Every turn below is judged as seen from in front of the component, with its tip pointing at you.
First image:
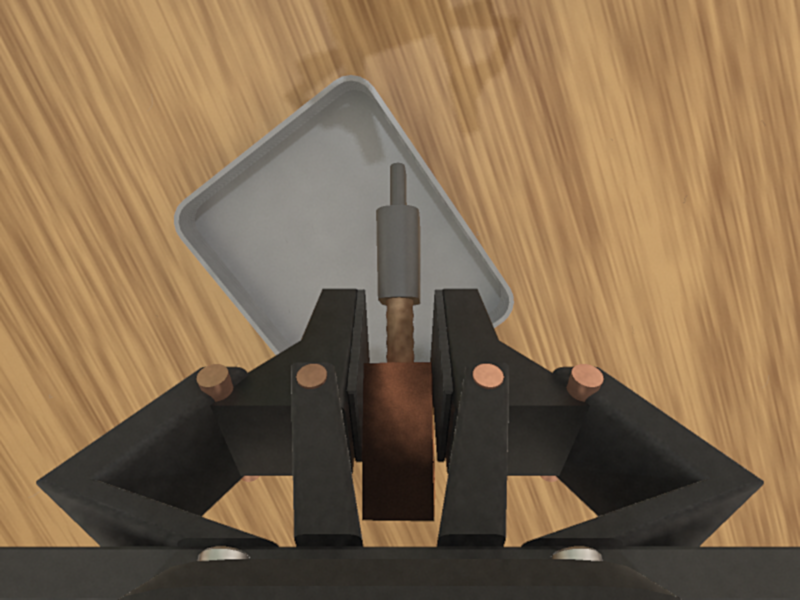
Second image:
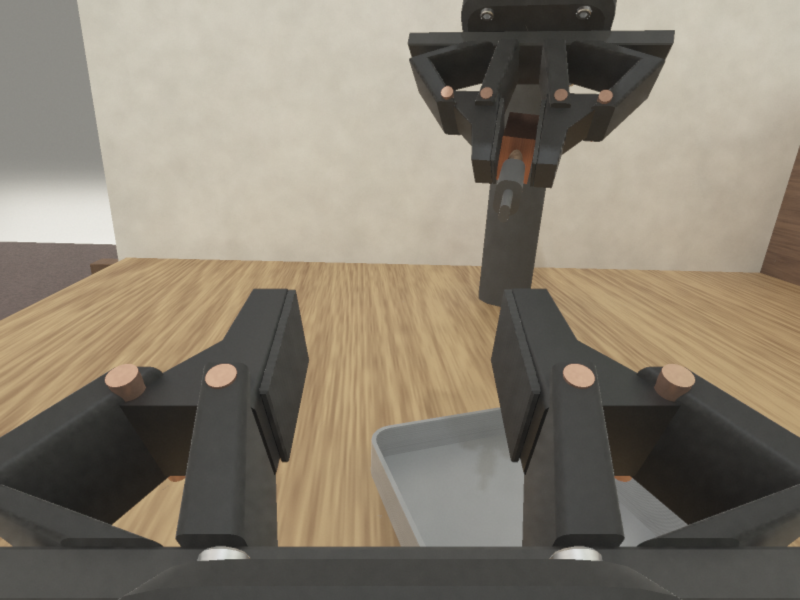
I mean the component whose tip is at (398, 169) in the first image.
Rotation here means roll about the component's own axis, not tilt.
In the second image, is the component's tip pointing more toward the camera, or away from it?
toward
